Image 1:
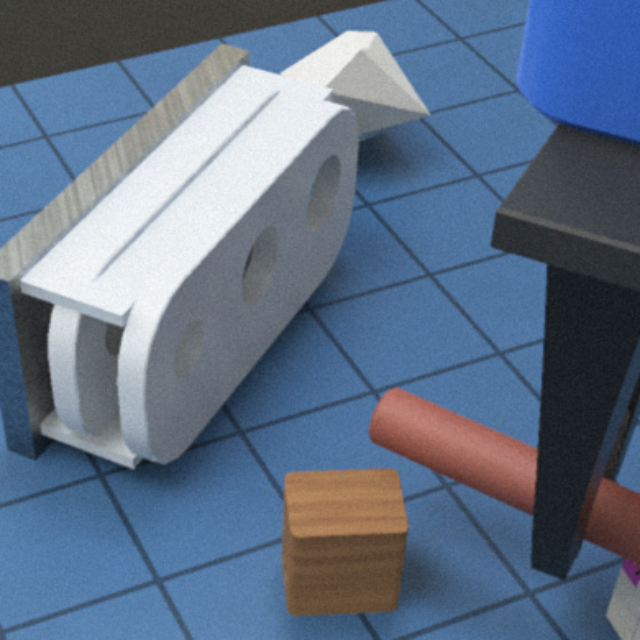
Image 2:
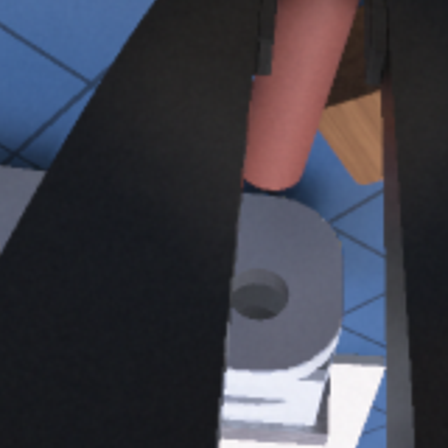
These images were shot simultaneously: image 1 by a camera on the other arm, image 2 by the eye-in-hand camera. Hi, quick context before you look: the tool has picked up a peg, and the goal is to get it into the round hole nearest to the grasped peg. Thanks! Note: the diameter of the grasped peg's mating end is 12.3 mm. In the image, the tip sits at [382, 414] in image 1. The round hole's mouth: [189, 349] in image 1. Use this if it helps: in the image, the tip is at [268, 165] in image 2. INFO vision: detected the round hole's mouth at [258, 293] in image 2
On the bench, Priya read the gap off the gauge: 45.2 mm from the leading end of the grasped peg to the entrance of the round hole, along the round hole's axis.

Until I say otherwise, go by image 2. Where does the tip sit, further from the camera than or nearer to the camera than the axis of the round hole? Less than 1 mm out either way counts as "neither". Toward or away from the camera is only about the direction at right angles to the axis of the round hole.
neither
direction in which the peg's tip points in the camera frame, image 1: [-0.82, -0.44, 0.38]
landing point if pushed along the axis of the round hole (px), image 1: [189, 347]
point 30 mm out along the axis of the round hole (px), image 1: [314, 392]
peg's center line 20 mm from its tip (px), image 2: [290, 89]
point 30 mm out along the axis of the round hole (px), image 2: [266, 213]
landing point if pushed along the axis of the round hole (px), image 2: [257, 294]

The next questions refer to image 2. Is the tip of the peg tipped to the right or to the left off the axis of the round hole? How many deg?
7° left

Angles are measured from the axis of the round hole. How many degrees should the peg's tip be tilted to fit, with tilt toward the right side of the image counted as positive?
7°

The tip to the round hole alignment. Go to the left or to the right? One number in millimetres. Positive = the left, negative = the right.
0
